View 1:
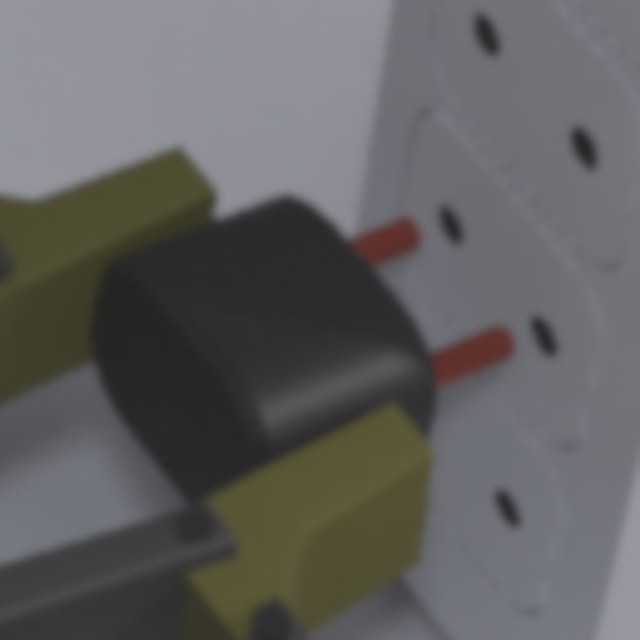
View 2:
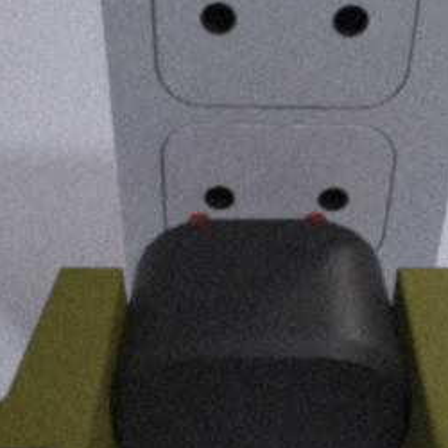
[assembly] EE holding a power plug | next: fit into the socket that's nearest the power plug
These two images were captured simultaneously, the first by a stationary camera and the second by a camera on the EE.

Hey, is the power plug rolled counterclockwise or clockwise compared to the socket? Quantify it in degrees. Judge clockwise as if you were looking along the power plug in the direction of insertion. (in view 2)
1° counterclockwise
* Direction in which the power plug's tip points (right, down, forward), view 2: [-0.01, -0.44, 0.90]
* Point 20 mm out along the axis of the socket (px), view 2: (280, 288)
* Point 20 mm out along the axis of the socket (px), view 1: (353, 347)
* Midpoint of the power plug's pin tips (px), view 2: (257, 221)
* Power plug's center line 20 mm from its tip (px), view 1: (319, 342)
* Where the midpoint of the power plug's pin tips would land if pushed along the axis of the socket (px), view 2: (257, 210)
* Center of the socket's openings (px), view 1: (497, 280)

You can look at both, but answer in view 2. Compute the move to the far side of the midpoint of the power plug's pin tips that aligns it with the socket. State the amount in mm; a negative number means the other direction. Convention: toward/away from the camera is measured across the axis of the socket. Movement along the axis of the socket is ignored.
-3
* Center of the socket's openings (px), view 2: (276, 198)
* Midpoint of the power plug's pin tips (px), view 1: (459, 285)

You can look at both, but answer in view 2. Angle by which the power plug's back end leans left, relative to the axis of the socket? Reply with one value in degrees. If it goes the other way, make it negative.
-1
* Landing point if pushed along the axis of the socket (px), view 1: (479, 276)
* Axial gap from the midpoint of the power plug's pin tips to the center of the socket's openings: 3 mm

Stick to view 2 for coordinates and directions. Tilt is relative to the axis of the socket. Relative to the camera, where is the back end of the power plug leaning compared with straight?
Toward the camera

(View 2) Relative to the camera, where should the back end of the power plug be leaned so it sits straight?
Away from the camera
